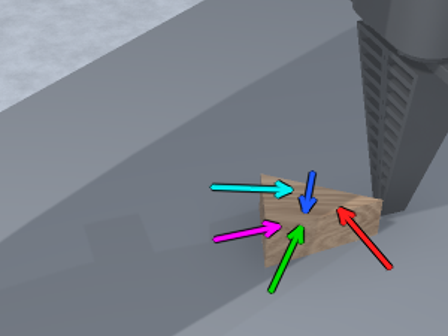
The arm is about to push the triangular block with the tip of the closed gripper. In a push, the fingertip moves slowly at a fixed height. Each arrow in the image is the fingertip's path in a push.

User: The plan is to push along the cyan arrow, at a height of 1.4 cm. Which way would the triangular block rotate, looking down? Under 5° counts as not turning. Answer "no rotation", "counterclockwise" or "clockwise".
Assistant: clockwise
